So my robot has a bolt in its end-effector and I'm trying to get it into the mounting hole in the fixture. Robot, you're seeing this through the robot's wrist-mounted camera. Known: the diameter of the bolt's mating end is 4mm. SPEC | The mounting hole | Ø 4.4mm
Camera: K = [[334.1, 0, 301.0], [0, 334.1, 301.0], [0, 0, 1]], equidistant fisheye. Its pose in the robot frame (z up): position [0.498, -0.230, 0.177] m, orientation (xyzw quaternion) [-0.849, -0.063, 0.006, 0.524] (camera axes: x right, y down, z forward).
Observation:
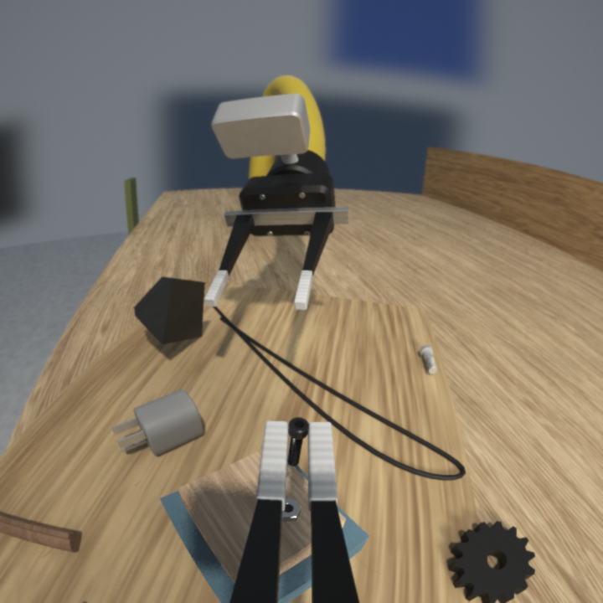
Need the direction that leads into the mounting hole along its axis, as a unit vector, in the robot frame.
[0.00, 0.00, -1.00]

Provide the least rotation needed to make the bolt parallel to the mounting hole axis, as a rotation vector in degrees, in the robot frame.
[-2, -3, 0]

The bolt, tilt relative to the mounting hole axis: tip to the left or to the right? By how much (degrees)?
Left, 2.7 degrees

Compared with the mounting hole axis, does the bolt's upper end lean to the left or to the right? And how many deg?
Right, 2.7 degrees

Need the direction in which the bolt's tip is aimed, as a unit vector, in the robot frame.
[-0.05, 0.04, -1.00]

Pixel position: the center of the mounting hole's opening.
(288,507)

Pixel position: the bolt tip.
(293,462)

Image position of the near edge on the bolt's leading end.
(292,466)

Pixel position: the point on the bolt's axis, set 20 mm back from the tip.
(298,427)

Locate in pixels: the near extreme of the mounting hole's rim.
(287,512)

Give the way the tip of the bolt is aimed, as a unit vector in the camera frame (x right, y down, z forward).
[-0.10, 0.87, 0.49]

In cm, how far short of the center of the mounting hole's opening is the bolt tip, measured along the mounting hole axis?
3.7 cm

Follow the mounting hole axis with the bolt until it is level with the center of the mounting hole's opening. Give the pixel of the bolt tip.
(289,509)

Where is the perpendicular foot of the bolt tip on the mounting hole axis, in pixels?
(291,460)
